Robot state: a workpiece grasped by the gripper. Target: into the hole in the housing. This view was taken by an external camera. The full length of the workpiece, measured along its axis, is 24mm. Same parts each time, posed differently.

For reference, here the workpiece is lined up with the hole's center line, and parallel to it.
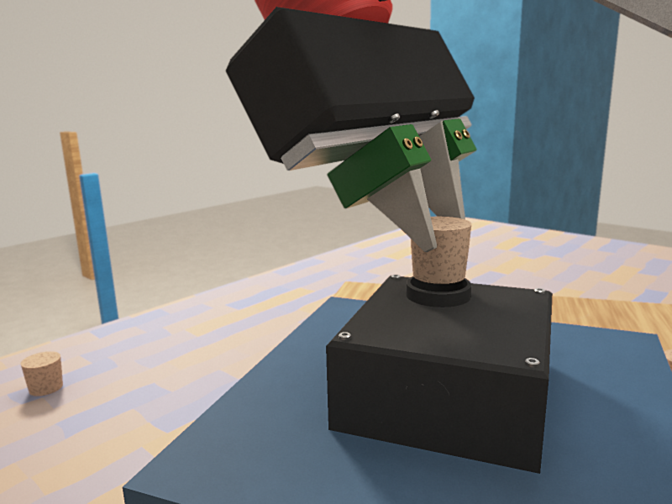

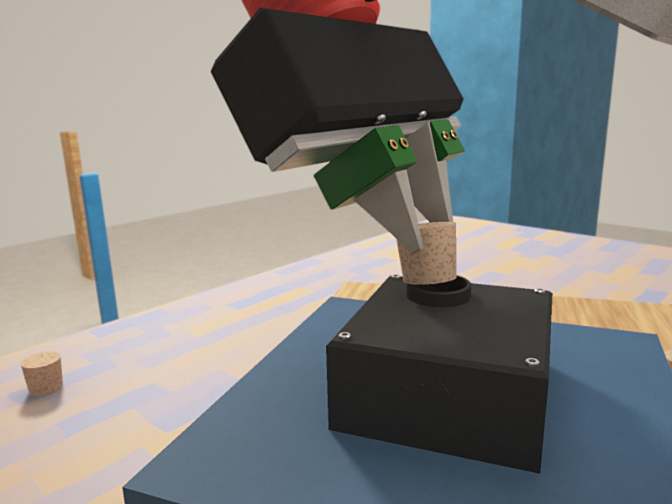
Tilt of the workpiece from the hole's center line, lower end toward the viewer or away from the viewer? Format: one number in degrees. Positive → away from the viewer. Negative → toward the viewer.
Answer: -8
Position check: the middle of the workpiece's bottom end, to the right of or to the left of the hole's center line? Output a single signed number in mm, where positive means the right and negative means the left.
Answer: -4
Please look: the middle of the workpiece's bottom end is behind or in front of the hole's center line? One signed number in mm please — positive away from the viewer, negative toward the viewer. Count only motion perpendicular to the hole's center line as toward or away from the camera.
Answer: -4
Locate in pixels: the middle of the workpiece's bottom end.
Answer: (429, 279)

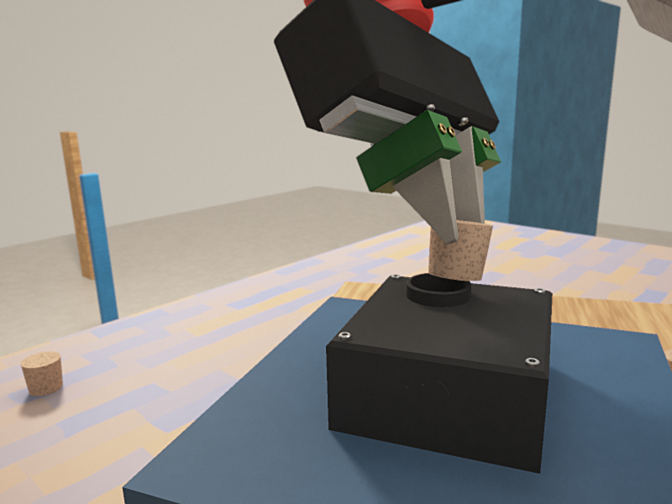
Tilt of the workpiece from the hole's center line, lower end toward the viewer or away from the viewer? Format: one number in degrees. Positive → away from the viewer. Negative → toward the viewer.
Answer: -10
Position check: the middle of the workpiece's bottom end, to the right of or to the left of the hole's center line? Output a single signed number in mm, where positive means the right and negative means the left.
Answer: 7
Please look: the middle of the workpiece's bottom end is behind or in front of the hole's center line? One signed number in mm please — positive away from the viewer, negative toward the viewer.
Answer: -3
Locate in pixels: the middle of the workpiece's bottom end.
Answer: (454, 275)

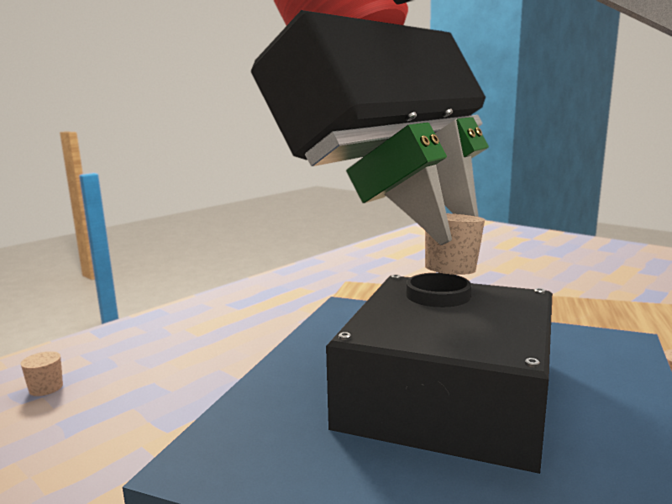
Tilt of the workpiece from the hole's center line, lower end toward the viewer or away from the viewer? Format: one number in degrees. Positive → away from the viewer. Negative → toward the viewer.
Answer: -5
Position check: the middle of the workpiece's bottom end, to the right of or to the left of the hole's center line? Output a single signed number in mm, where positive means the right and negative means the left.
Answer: 5
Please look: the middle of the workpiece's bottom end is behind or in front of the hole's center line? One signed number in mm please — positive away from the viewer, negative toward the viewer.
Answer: 10
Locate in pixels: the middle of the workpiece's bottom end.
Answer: (450, 268)

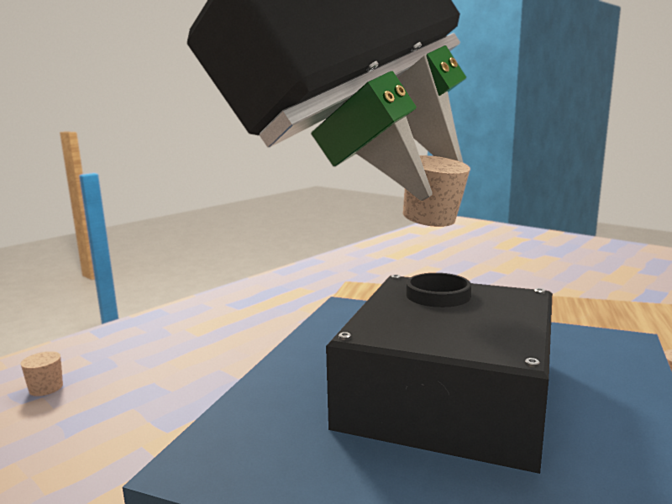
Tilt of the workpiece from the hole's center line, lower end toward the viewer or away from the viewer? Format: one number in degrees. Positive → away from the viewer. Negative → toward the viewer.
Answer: 7
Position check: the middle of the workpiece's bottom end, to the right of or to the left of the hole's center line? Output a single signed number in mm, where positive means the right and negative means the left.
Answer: -5
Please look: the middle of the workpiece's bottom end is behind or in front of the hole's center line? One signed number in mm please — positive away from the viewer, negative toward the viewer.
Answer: 2
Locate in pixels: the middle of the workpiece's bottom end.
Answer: (428, 216)
